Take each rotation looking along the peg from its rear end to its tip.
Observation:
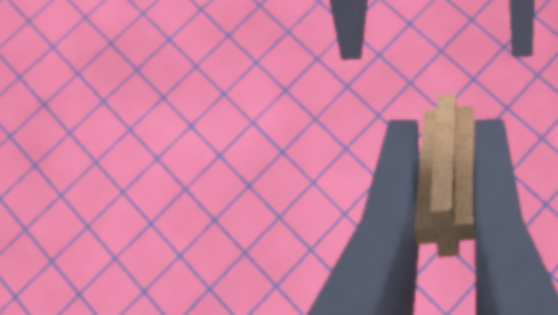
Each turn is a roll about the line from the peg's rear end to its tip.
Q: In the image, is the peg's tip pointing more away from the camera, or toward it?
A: Away
